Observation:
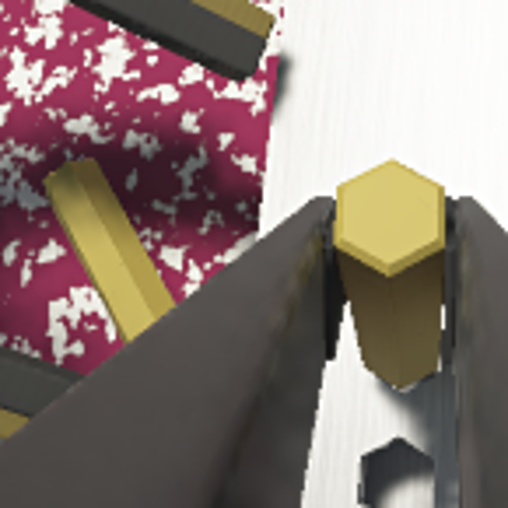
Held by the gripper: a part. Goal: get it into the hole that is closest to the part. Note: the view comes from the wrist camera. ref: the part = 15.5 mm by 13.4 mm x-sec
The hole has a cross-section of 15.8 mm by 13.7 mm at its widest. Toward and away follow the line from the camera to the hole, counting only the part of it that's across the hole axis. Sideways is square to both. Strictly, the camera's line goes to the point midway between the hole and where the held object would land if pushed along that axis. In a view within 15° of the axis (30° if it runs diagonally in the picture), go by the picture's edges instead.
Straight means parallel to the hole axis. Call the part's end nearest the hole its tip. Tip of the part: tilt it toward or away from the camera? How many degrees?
Toward, 8.9°

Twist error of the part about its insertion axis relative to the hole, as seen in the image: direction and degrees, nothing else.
counterclockwise 4.1°

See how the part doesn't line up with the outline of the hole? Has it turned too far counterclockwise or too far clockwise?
counterclockwise

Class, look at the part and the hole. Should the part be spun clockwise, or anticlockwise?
clockwise

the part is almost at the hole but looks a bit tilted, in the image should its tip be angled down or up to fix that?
its tip should be angled up.

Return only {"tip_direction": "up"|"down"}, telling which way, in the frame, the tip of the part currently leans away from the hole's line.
{"tip_direction": "down"}

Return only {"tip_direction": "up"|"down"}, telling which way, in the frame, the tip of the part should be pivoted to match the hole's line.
{"tip_direction": "up"}
